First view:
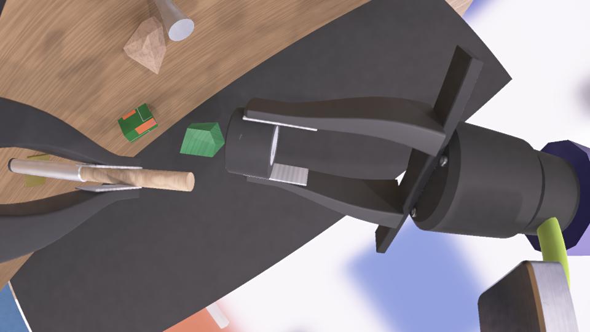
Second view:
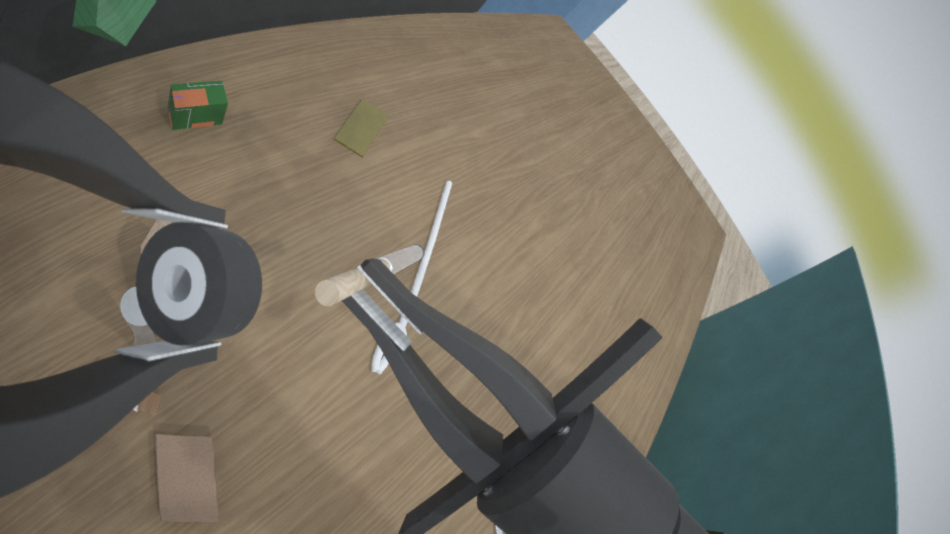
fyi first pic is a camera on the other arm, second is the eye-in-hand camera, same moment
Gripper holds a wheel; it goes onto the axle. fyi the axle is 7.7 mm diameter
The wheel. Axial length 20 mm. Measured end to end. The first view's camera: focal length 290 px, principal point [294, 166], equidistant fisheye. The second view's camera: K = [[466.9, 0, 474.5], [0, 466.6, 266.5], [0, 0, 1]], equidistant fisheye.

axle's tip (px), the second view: [326, 293]
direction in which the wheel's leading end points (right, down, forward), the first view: [-0.99, -0.17, 0.02]
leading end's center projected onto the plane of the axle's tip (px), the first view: [215, 138]
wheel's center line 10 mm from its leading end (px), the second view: [198, 283]
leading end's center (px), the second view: [218, 283]
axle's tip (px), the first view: [190, 181]

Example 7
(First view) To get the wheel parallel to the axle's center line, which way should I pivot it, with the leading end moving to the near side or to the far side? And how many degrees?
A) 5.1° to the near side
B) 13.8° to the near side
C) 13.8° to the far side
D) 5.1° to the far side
D

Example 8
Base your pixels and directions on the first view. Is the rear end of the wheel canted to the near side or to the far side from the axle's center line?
far side
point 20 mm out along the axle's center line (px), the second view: [298, 306]
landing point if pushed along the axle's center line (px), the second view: [234, 279]
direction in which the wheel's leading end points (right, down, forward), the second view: [0.04, 0.04, 1.00]
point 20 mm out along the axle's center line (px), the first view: [237, 185]

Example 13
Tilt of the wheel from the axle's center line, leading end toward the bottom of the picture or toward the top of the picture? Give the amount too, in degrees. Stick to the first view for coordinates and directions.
up, 6.8°

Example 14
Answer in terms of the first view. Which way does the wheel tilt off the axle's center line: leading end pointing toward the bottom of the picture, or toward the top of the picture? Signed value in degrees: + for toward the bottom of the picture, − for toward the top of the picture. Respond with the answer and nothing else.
-6.8

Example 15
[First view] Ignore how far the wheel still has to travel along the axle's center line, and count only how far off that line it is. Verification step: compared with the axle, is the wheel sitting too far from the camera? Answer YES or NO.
YES

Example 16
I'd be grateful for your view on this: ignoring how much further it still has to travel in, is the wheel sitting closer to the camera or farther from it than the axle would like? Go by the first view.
farther
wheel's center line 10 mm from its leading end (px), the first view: [254, 142]
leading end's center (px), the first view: [233, 139]

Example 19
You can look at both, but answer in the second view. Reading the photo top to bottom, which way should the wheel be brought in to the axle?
Toward the bottom

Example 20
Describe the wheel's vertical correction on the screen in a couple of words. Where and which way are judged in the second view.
Move it down
